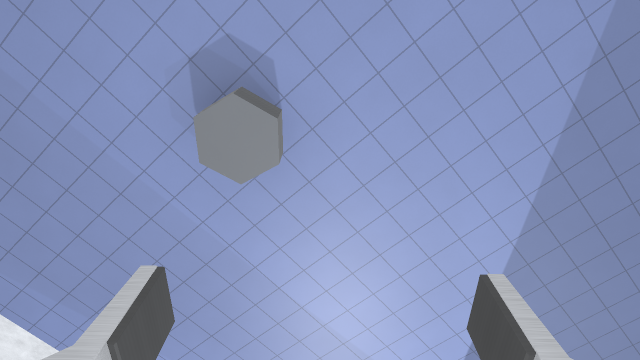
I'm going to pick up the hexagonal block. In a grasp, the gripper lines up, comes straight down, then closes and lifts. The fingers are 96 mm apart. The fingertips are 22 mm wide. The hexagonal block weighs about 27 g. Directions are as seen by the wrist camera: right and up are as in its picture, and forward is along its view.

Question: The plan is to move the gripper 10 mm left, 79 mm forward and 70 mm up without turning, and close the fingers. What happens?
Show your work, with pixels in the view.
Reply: Open fingertips: (212, 117) and (391, 121)
Their height above the table: 5 mm
Way in: a finger hits the hexagonal block at (202, 111).
Answer: A finger hits the hexagonal block on the way in.

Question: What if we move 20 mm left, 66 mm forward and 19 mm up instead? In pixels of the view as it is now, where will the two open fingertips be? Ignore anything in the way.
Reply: (185, 214) and (376, 219)

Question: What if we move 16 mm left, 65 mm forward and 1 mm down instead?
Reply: (191, 255) and (384, 259)

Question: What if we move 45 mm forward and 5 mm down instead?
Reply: (212, 273) and (429, 278)

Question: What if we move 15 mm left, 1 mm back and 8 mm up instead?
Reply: (120, 269) and (425, 276)
